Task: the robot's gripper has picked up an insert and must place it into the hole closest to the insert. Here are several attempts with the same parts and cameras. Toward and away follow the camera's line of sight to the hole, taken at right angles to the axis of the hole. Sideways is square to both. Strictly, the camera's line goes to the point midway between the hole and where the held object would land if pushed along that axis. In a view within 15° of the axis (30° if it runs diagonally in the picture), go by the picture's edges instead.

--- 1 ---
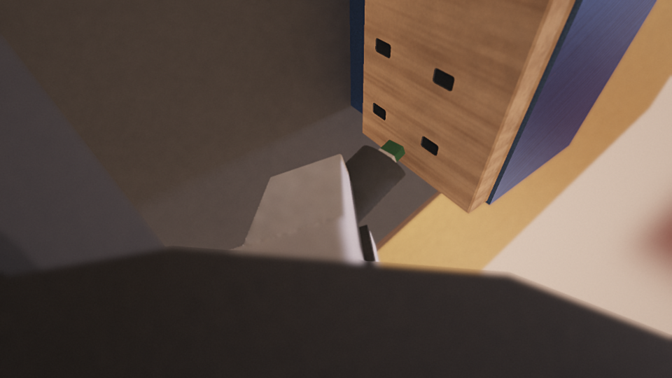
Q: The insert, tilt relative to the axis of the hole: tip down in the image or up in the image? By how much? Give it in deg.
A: up, 14°
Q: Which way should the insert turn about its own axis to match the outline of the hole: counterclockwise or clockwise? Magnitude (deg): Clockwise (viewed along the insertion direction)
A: clockwise, 7°
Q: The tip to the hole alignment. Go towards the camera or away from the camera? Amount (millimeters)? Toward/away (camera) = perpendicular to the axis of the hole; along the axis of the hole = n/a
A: away, 2.1 mm
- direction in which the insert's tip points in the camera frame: [0.70, -0.69, 0.19]
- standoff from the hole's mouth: 10.6 mm

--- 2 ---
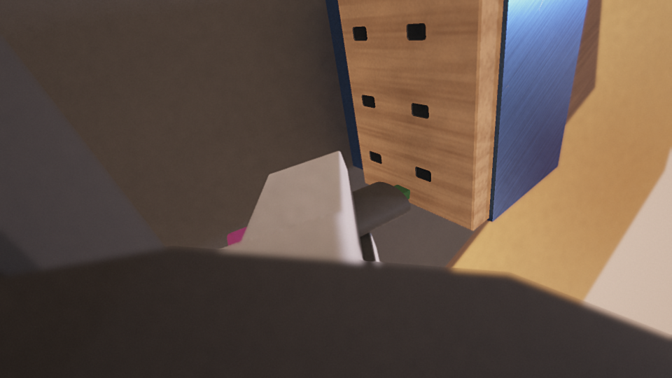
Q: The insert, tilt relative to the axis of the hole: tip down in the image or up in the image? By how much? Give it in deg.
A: down, 6°
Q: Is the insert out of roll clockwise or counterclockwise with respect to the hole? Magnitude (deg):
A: clockwise, 1°
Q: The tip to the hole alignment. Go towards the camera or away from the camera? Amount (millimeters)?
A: away, 1.2 mm
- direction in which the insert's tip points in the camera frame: [0.80, -0.31, 0.52]
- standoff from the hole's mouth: 10.7 mm

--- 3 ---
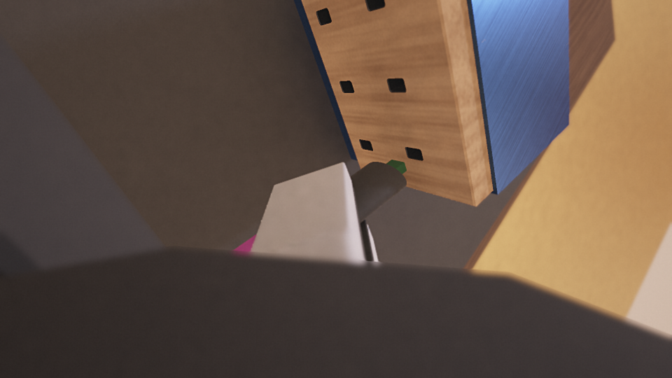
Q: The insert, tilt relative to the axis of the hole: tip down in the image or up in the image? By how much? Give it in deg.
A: 0°
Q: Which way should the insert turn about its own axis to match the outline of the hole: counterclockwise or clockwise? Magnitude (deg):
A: 0°
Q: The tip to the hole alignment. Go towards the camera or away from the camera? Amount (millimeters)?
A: 0.0 mm
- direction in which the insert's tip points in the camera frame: [0.74, -0.53, 0.40]
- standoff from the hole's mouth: 6.3 mm

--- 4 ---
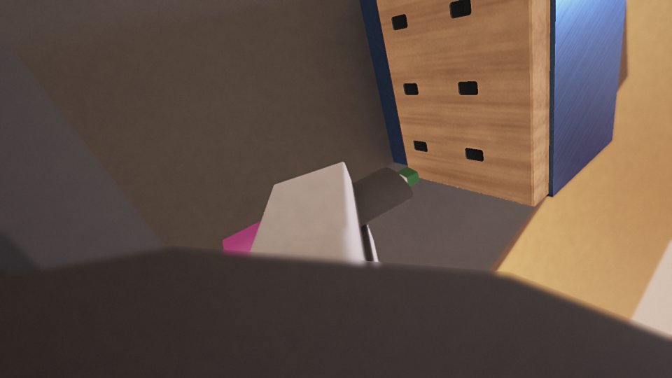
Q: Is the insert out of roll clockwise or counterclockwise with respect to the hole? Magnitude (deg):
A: 0°
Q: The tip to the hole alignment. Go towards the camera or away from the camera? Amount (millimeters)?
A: away, 3.3 mm
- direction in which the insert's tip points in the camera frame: [0.87, -0.44, 0.21]
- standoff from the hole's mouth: 25.4 mm

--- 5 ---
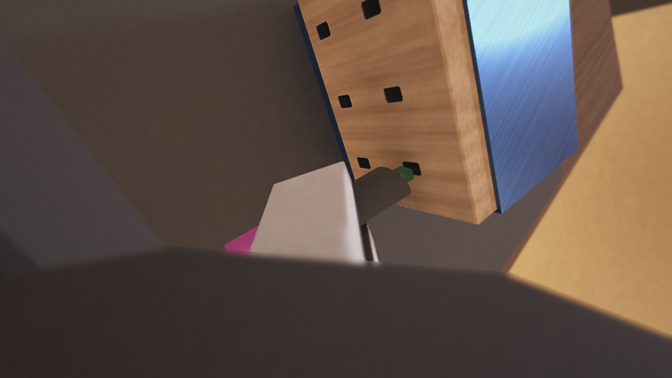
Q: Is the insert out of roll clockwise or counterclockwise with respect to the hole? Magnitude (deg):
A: clockwise, 6°
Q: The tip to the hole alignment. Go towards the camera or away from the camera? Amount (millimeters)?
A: towards, 1.4 mm
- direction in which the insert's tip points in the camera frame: [0.82, -0.47, 0.33]
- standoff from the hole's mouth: 0.9 mm
